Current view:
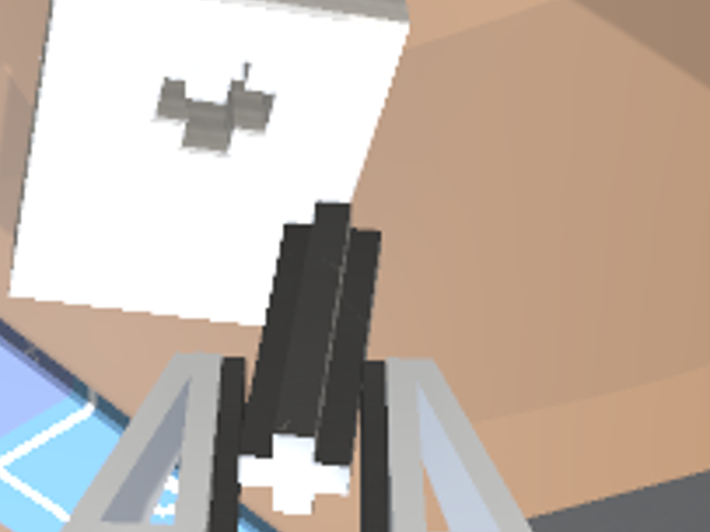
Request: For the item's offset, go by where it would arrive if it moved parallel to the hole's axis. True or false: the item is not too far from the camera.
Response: False
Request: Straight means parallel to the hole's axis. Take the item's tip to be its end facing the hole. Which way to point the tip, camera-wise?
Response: Toward the camera.
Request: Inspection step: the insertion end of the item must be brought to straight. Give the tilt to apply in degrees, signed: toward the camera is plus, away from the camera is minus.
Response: 3.5°
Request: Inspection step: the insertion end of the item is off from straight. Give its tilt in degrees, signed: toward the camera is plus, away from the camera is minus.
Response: -3.5°
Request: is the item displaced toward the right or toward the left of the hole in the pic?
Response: toward the right
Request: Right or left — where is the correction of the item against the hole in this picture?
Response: Left
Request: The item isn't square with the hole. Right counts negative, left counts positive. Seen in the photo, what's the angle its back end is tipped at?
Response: 10.7°
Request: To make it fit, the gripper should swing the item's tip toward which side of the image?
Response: Left
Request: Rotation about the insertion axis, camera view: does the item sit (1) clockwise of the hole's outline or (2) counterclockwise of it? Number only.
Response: 2
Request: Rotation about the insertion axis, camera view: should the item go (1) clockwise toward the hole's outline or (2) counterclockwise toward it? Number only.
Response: 1
